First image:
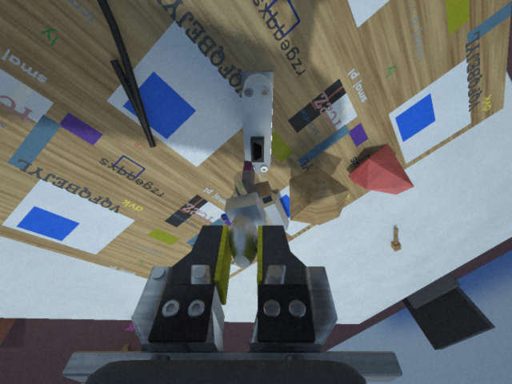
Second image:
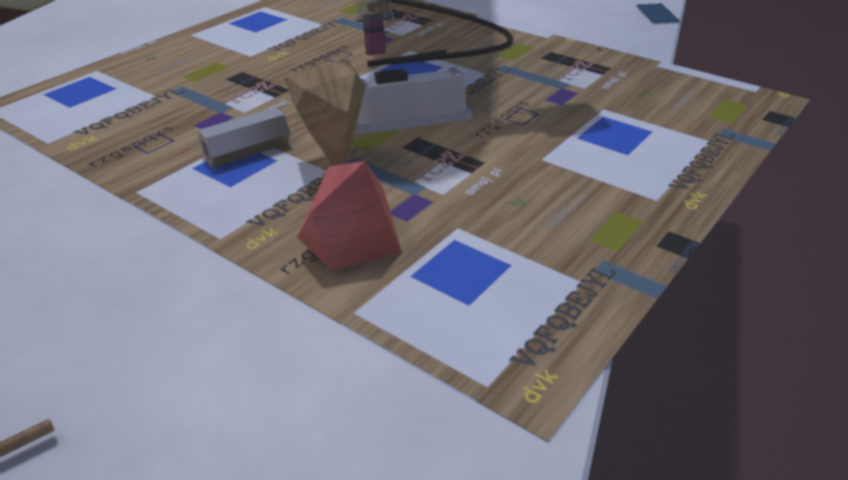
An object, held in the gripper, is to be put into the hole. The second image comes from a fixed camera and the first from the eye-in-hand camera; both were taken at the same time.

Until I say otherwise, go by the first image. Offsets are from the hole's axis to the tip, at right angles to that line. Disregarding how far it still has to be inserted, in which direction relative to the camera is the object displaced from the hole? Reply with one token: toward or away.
away
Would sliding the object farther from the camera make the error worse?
Yes
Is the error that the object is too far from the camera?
Yes
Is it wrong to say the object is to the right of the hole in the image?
Yes
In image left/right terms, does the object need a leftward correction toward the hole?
No
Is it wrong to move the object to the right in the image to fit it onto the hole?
No
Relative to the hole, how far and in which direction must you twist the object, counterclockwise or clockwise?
Twist it 17° clockwise.
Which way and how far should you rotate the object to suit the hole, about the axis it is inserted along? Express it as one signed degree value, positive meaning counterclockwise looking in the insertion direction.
-17°
